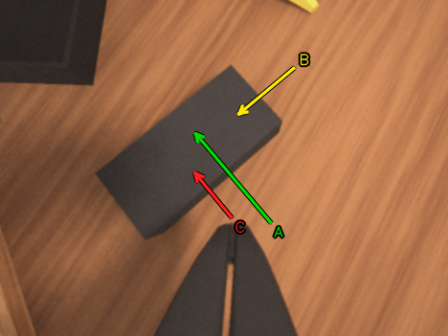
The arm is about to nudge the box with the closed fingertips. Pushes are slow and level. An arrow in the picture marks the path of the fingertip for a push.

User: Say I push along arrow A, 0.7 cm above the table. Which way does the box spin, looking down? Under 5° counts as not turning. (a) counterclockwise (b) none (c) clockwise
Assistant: a
